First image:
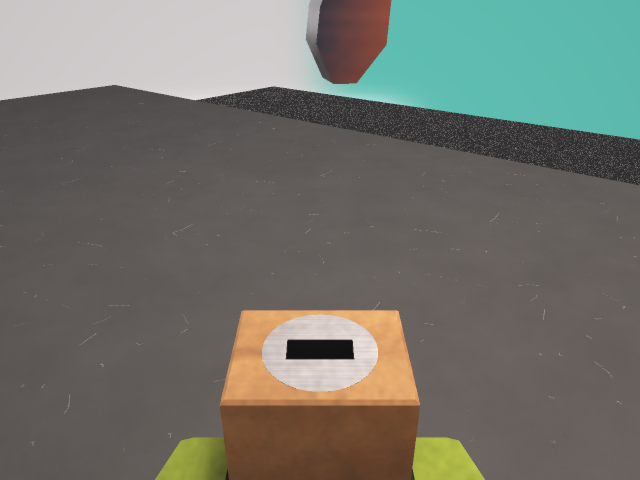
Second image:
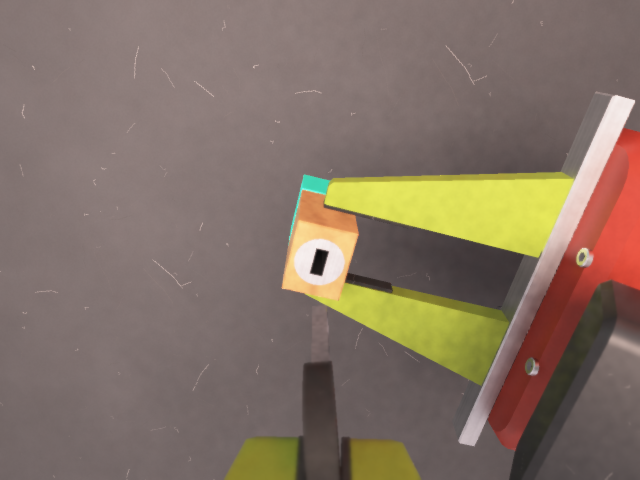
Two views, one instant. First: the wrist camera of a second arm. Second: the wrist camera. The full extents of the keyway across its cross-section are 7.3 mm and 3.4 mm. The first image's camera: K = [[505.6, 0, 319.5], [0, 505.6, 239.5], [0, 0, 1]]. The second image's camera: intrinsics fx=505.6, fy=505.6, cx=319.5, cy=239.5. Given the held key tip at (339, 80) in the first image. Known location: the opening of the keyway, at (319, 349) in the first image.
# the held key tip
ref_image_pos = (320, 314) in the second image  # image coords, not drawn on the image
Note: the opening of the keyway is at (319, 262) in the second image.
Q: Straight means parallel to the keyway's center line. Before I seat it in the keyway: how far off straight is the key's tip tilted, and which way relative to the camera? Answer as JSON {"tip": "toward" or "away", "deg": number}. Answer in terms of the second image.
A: {"tip": "away", "deg": 3}
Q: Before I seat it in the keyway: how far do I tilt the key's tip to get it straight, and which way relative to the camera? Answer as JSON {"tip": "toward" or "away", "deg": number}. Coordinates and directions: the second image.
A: {"tip": "toward", "deg": 3}
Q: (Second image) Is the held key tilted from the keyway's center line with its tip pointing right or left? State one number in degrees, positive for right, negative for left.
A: -1
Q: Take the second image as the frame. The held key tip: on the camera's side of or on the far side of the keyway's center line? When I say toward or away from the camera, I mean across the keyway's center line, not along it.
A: camera's side
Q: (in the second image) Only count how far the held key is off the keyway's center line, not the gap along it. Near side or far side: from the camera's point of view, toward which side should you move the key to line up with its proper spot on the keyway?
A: Far side
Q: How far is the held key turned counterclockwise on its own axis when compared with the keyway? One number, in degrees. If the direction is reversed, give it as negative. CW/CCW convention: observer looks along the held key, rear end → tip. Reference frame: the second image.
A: 18
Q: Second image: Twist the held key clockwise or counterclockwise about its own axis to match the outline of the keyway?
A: clockwise
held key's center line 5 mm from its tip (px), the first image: (343, 14)
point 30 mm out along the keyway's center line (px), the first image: (319, 60)
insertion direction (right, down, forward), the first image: [0.00, 0.88, 0.47]
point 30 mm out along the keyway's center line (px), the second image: (318, 325)
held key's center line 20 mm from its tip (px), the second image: (321, 371)
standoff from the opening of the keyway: 28 mm
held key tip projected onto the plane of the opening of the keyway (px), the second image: (320, 256)
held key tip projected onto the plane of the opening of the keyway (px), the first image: (334, 349)
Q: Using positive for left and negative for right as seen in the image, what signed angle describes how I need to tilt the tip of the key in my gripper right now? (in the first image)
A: -3°
